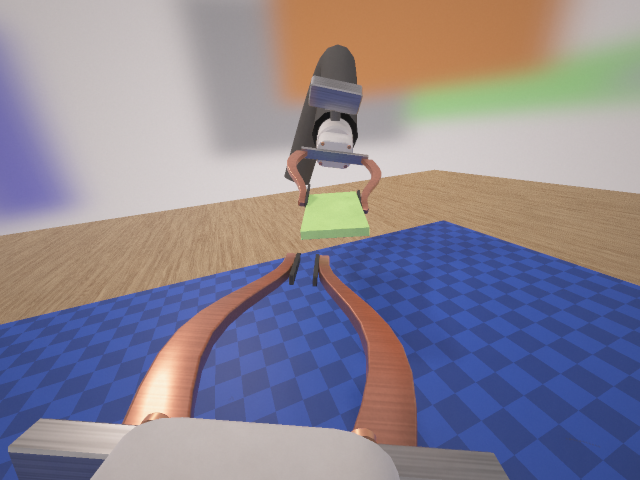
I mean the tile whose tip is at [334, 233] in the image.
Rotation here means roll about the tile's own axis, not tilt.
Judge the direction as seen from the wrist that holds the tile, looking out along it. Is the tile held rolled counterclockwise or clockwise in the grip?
clockwise
